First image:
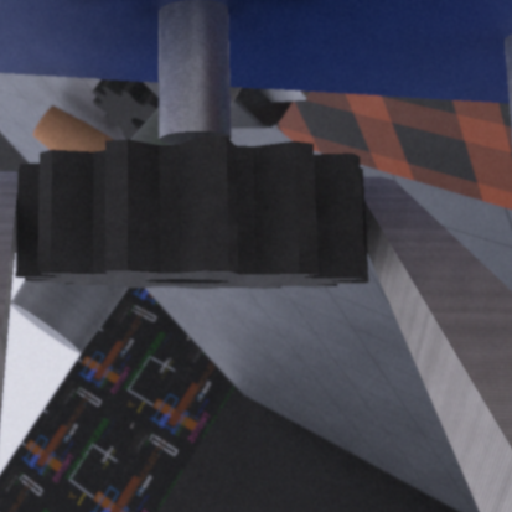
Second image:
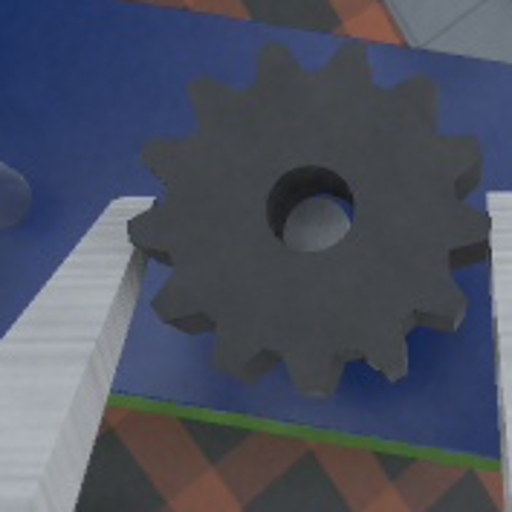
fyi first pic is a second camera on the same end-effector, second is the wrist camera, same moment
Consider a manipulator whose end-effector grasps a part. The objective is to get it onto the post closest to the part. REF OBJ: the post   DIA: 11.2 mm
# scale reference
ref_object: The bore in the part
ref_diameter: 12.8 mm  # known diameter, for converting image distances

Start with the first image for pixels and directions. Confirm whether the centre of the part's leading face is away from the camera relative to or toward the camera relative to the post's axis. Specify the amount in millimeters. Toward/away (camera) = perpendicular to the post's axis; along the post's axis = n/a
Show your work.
The first image: leading end at x=185, y=171, post at x=195, y=138
The second image: leading end at x=323, y=233, post at x=316, y=231
Let g be the gap along the axis, d the offset away from the first image's camera, and s the offset to the right in the first image
s ≈ -1.5 mm
In the first image it looks 5.0 mm out along the axis: 0.98 g + 0.21 d = 5.0
In the second image it looks -0.9 mm out along the axis: 0.24 g + 0.91 d + 0.35 s = -0.9
Solving: g = 5.5 mm, d = -1.9 mm
Answer: toward, 1.9 mm
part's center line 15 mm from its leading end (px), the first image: x=186, y=267
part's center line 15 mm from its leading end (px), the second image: x=312, y=211
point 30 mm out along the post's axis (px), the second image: x=290, y=184
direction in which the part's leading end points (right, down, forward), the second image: [-0.01, 0.18, 0.98]
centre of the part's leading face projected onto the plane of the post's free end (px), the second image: x=327, y=240
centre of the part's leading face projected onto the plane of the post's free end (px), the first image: x=185, y=136
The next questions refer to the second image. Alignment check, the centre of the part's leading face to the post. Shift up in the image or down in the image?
up
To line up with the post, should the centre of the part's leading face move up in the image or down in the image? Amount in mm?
up, 1.6 mm
